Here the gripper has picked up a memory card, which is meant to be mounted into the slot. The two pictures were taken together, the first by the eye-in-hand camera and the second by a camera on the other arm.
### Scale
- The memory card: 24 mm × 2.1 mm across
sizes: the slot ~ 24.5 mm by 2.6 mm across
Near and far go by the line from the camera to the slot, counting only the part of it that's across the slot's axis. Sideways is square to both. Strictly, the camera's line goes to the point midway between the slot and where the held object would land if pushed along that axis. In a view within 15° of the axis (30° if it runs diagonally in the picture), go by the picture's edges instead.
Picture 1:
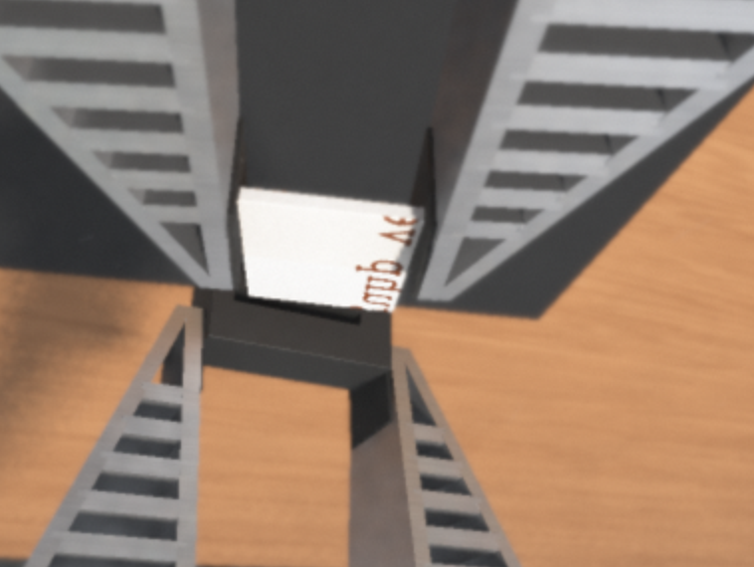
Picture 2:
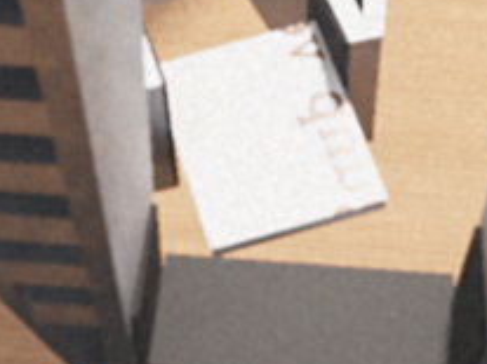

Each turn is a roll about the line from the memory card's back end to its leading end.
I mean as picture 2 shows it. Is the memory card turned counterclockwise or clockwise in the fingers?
counterclockwise
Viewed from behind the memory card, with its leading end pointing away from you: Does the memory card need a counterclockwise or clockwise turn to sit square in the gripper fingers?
counterclockwise
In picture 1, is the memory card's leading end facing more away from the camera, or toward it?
away
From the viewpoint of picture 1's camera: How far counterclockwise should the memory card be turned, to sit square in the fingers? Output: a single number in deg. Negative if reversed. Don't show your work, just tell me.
4
